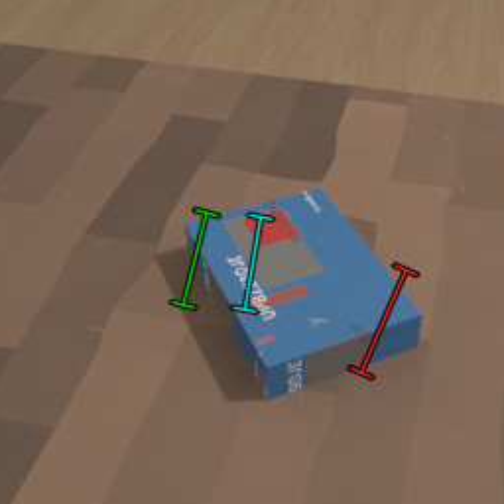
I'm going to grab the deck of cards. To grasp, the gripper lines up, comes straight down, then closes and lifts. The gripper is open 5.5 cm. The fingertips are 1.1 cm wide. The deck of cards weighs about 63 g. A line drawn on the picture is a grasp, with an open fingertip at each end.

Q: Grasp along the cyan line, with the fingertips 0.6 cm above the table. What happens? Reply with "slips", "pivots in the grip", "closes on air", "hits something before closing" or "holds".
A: hits something before closing
